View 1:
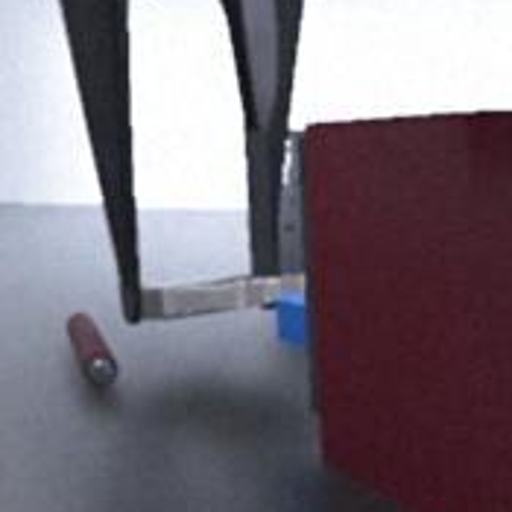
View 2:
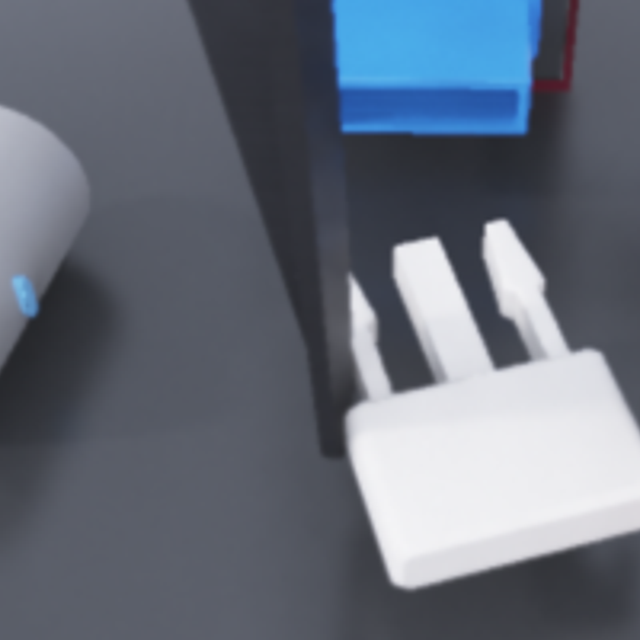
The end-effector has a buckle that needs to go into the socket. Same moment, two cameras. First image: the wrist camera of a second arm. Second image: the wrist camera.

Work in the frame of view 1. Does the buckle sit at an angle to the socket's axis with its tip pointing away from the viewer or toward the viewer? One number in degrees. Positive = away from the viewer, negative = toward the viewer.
16
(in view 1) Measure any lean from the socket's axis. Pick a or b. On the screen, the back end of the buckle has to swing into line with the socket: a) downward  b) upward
b
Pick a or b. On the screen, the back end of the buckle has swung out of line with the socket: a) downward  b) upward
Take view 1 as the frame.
a
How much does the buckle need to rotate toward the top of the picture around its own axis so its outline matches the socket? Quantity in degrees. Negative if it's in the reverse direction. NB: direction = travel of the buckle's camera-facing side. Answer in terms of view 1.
0
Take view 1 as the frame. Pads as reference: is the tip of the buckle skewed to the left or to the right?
Right
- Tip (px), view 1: (274, 291)
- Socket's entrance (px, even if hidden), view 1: (341, 310)
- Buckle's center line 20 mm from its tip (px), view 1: (220, 295)
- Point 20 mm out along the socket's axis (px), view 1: (300, 298)
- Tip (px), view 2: (414, 256)
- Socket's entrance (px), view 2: (425, 107)
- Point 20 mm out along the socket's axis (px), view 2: (418, 189)
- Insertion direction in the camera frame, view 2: [0.06, -0.76, 0.65]
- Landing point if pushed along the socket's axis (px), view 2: (426, 107)
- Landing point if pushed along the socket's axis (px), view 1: (340, 309)
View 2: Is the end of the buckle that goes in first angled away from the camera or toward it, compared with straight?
toward
